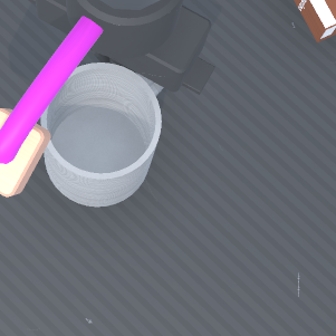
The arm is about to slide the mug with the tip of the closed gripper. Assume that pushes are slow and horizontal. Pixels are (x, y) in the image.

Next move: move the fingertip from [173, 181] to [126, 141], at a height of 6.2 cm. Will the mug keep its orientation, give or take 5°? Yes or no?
Yes
